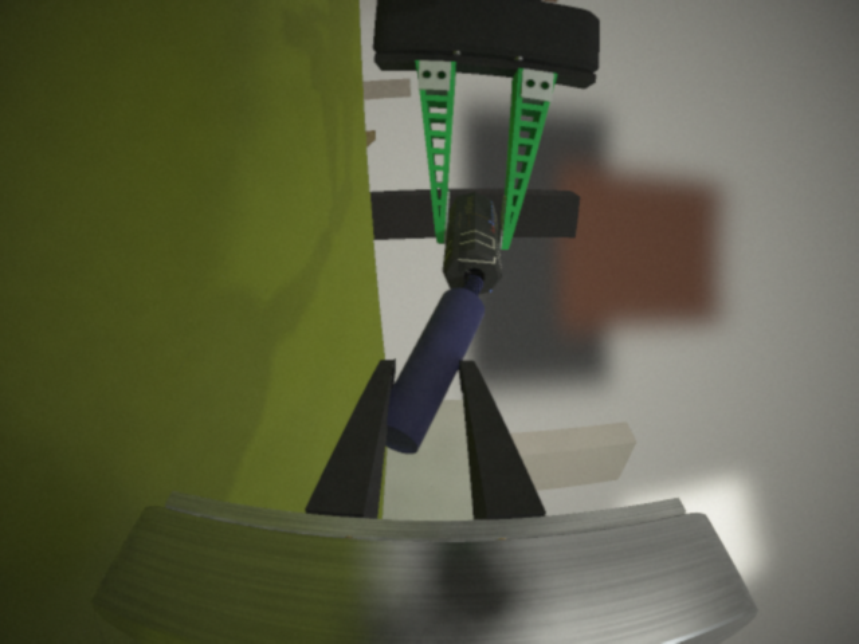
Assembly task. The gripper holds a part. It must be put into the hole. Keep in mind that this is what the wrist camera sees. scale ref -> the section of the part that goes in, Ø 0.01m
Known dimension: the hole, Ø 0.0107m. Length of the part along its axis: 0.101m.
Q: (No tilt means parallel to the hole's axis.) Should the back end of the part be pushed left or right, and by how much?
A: Right, 17°

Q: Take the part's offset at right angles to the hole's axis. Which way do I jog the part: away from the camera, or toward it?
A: toward
